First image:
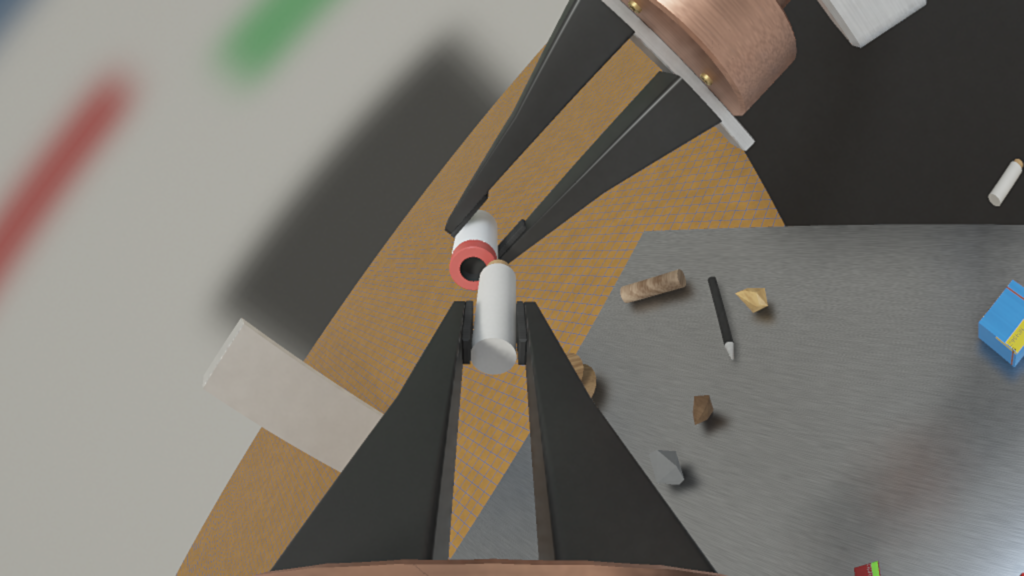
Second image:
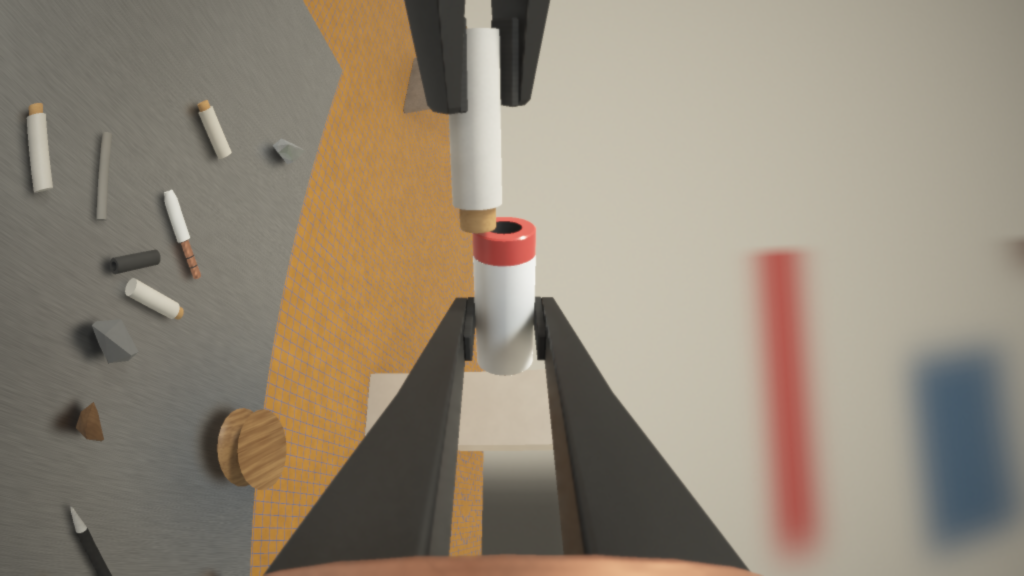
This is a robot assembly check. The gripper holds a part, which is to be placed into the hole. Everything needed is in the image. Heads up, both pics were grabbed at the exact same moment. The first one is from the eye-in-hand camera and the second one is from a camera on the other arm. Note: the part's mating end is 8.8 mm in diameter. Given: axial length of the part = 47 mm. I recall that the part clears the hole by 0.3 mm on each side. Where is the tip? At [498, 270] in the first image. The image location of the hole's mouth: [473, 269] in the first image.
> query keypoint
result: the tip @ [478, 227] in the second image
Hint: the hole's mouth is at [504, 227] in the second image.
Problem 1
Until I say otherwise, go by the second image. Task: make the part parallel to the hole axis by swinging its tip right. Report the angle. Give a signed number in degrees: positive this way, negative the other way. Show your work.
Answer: Tip at [478, 227]
30 mm back along its center line: [474, 104]
If it were straight, that would be at [475, 105]
The difference has a component of 1.6 px left
At about 4.39 px/mm, that's 1.6 / 4.39 = 0.4 mm
Its tail end leans asin(0.4 / 30) = 1° that way, so its tip points right
=> -1
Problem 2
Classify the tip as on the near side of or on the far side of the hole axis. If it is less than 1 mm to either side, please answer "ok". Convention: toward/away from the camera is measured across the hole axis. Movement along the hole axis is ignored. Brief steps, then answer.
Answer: The second image: tip at [478, 227], hole at [504, 227]
The first image: tip at [498, 270], hole at [473, 269]
Let g be the gap along the axis, d the offset away from the second image's camera, and s the offset to the right in the second image
s ≈ -6.5 mm
In the second image it looks -0.1 mm out along the axis: 0.93 g + 0.37 d + 0.01 s = -0.1
In the first image it looks -0.4 mm out along the axis: 0.41 g + 0.78 d - 0.47 s = -0.4
Solving: g = 2.2 mm, d = -5.6 mm
=> Near side
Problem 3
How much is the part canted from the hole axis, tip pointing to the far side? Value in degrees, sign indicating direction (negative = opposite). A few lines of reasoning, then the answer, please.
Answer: If it were straight, the part would be seen about 69° from end-on
It's seen about 72° from end-on
Its tail end leans 72 - 69 = 3° to the far side, so its tip points to the near side
=> -3
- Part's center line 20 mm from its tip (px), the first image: [496, 301]
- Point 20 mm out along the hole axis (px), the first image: [470, 296]
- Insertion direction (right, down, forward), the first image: [-0.03, -0.44, 0.90]
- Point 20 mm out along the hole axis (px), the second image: [503, 151]
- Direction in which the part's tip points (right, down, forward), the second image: [0.01, 0.91, 0.42]
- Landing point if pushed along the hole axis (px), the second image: [478, 236]
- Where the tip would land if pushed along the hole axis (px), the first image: [498, 268]
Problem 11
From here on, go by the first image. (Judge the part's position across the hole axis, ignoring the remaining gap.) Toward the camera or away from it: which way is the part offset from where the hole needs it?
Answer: Toward
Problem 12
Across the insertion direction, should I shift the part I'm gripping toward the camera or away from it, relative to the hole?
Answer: I should shift it away from the camera.
